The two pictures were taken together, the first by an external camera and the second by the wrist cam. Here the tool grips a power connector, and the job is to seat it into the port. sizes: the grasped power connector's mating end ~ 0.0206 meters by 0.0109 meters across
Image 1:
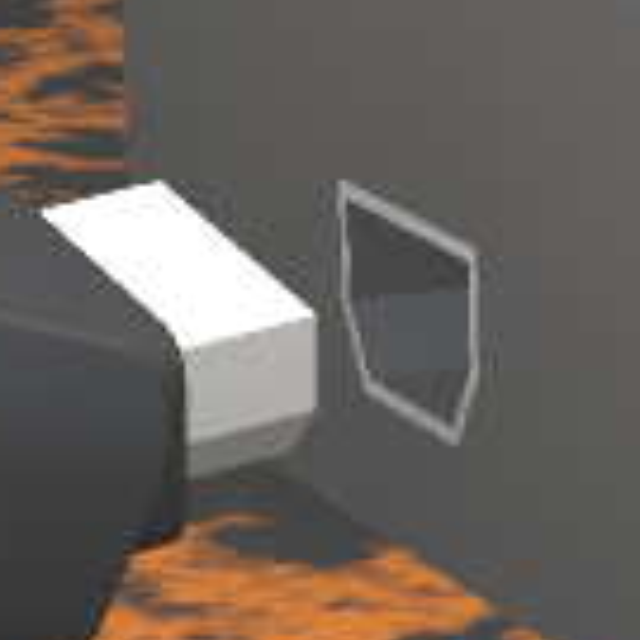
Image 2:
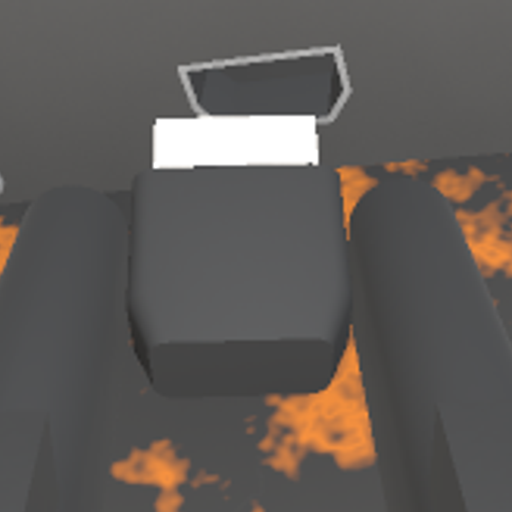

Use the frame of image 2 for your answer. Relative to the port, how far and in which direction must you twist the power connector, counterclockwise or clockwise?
Twist it 14° counterclockwise.

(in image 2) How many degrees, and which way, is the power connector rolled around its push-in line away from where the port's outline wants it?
14° clockwise.

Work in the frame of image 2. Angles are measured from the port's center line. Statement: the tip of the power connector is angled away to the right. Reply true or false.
false

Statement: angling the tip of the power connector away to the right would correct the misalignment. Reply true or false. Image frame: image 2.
true

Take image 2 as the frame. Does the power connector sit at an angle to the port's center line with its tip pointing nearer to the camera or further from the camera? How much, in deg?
nearer, 3°

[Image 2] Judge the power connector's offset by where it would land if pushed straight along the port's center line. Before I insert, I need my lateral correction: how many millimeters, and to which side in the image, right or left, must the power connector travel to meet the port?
3.2 mm, right

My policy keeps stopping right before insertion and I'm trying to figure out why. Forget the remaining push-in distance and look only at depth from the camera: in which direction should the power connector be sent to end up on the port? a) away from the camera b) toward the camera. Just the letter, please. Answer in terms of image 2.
b

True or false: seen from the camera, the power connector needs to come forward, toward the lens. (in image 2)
True
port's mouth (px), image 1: (408, 316)
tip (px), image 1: (240, 324)
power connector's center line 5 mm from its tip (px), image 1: (170, 342)
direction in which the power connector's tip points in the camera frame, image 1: [0.88, -0.29, 0.39]
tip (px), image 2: (235, 144)
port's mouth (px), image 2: (268, 92)
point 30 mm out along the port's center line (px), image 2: (242, 252)
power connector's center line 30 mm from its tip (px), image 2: (240, 330)
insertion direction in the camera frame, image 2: [0.11, -0.77, 0.63]
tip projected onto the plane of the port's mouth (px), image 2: (244, 96)
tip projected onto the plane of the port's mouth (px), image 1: (387, 306)
